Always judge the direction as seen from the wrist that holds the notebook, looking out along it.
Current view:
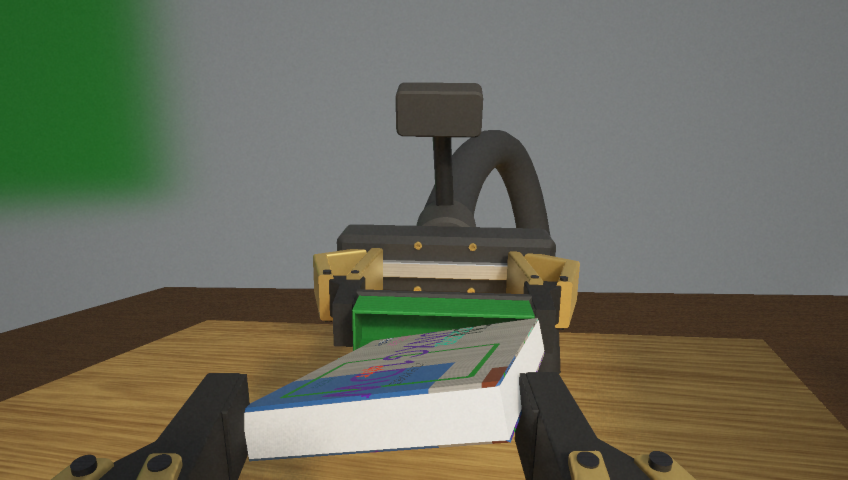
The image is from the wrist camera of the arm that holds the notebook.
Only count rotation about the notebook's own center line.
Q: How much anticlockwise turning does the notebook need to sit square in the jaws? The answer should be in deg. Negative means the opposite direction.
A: -10.9
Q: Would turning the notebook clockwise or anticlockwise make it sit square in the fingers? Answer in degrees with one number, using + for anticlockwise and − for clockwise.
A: -10.9
